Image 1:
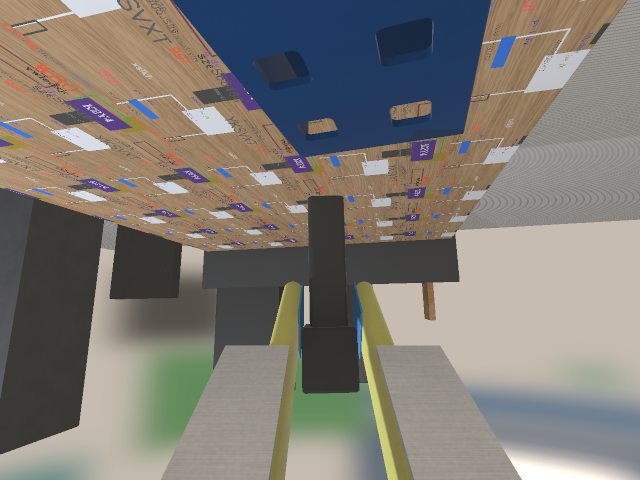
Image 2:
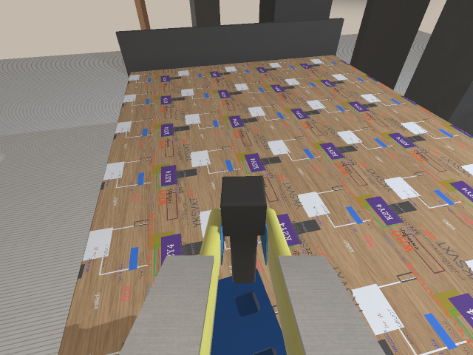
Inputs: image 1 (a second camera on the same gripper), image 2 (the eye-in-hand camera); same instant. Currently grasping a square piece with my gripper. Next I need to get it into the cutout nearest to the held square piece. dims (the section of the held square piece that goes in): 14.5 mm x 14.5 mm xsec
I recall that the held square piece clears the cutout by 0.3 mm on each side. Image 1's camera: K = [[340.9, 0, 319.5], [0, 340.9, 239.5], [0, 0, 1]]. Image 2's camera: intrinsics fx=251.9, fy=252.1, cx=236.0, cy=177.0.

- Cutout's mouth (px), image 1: (318, 130)
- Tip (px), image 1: (325, 200)
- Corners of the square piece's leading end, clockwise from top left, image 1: (308, 196), (342, 195), (340, 204), (309, 205)
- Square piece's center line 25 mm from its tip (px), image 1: (326, 260)
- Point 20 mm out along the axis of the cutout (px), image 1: (319, 175)
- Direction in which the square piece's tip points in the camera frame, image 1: [-0.02, -0.99, 0.16]
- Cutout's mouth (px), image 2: (247, 303)
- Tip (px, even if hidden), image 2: (243, 273)
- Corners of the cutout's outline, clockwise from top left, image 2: (233, 295), (253, 289), (261, 310), (240, 317)
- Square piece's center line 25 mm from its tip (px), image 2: (243, 250)
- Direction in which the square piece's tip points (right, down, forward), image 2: [0.02, 0.77, 0.63]
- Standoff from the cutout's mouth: 27.9 mm
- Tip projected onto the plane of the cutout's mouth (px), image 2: (243, 292)
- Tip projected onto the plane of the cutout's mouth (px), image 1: (324, 139)
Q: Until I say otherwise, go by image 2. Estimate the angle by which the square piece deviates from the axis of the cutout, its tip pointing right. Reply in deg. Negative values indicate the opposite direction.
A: 1
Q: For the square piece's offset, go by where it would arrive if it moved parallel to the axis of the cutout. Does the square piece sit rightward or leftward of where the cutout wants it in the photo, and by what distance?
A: Leftward, 2.8 mm
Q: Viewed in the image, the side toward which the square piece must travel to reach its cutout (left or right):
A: Right
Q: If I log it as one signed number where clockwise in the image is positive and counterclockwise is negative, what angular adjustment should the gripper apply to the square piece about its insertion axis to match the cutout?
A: -17°
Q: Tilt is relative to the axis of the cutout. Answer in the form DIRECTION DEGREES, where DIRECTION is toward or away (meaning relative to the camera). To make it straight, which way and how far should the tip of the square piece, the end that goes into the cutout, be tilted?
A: away 2
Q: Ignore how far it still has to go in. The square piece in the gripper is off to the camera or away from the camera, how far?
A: Away from the camera, 7.3 mm.
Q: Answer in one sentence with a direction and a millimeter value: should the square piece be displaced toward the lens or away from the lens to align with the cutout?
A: It should be displaced 7.3 mm toward the lens.
